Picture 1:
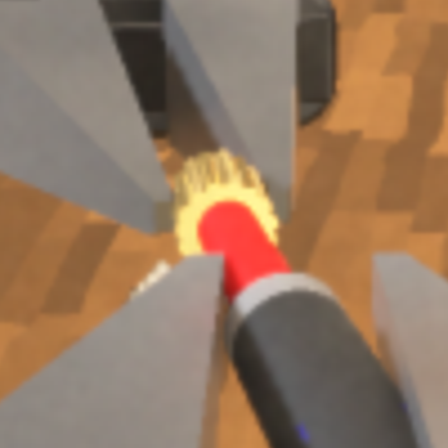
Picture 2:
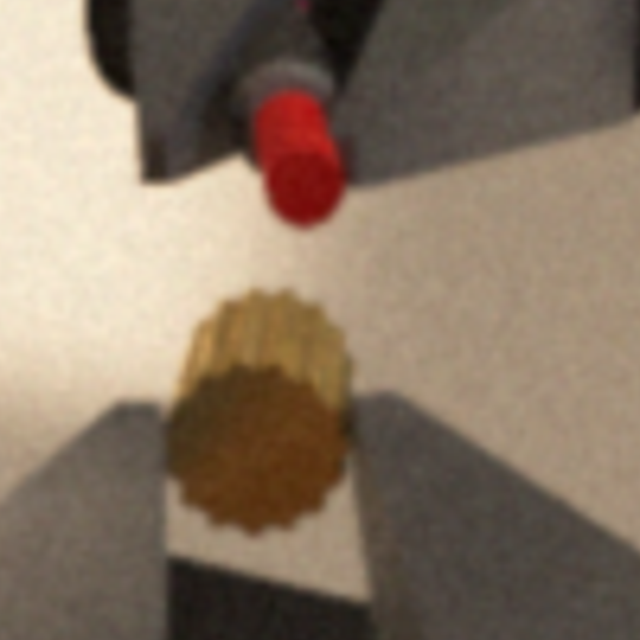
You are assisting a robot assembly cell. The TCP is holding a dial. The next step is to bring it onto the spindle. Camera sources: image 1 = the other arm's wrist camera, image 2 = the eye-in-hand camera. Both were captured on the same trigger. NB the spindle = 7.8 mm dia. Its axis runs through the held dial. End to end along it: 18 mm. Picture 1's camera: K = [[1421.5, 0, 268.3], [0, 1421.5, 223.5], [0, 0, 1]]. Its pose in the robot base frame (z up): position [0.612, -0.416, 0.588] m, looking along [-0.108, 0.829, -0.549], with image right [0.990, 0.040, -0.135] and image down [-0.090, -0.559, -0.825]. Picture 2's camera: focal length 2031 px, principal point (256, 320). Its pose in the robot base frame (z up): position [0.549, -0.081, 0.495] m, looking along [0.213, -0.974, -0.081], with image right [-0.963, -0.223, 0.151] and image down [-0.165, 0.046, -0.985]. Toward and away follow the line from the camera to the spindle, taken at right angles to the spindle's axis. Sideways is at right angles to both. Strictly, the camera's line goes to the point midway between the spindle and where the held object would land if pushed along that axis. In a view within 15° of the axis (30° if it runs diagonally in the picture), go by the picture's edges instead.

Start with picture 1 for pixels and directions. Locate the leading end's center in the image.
(227, 231)

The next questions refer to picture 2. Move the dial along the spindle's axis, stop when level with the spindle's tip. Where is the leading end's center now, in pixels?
(259, 287)

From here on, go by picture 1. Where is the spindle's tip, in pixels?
(227, 229)

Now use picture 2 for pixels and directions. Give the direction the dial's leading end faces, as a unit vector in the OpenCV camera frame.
[0.07, -0.33, 0.94]

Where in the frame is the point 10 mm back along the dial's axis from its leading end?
(261, 411)

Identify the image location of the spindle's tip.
(304, 189)

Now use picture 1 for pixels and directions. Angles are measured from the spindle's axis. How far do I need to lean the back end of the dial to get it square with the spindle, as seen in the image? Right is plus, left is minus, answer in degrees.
-4°

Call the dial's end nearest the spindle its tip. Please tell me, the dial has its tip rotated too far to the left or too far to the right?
Too far to the left.

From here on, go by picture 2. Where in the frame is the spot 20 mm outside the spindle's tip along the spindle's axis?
(317, 242)

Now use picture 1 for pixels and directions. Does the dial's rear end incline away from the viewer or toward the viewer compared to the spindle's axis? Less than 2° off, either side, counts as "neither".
Away

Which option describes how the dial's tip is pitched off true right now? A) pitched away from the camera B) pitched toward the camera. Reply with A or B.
B

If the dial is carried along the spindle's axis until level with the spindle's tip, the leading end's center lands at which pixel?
(263, 297)

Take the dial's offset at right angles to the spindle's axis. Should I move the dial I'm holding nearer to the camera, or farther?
I should move it nearer.

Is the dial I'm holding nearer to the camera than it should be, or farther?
It's farther than it should be.

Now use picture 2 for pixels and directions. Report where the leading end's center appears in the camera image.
(268, 367)

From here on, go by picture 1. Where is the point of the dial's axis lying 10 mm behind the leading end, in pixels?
(221, 210)

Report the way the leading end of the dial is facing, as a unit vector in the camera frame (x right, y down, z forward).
[0.12, 0.30, -0.95]

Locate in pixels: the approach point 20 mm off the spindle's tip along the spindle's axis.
(200, 179)

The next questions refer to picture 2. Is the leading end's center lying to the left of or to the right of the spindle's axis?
Left
